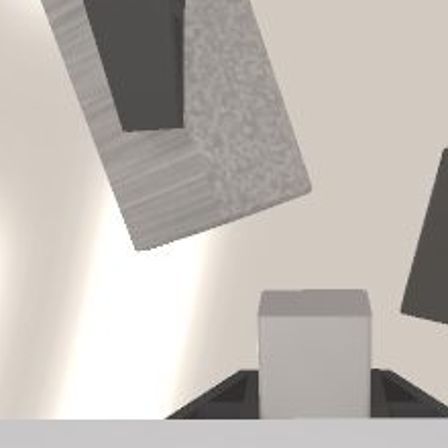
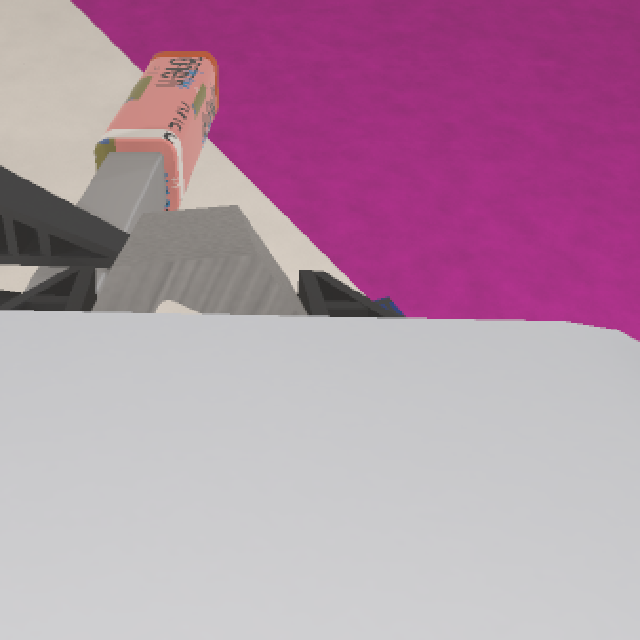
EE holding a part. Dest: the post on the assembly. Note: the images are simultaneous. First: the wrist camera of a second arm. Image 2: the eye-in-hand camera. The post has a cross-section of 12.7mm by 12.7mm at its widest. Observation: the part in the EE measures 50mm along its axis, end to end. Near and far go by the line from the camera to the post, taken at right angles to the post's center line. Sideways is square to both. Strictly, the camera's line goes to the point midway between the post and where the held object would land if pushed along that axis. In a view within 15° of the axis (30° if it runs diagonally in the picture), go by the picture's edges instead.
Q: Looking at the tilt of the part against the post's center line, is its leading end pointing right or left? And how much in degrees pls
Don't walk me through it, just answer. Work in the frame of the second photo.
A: 0°
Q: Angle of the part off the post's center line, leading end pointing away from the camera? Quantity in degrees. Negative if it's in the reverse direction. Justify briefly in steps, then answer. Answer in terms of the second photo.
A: If it were straight, the part would be seen about 31° from end-on
It's seen about 11° from end-on
Its rear end leans 31 - 11 = 20° toward the camera, so its leading end points away from the camera
Answer: 20
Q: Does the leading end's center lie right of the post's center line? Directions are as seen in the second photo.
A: Yes
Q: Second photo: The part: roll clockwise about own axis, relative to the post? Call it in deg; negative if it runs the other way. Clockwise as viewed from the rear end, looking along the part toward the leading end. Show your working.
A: Across its leading end, its midline runs from (123,255) to (269,322)
Matched to the post, that would run from (116,290) to (277,287)
So it's rolled about 26° clockwise
Answer: 26
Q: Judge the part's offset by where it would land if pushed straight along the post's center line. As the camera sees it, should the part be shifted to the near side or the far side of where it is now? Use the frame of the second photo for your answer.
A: the far side
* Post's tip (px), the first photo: (314,302)
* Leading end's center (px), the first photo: (227,221)
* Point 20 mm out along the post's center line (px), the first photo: (314,122)
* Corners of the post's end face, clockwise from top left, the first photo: (262,289), (366,289), (372,316), (256,317)
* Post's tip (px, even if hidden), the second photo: (59,331)
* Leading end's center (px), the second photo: (197,289)
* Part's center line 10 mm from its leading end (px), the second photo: (196,302)
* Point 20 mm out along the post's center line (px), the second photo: (22,402)
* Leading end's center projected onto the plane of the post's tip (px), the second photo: (201,273)
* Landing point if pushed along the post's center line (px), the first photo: (228,258)
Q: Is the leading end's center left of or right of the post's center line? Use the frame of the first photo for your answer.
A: Left
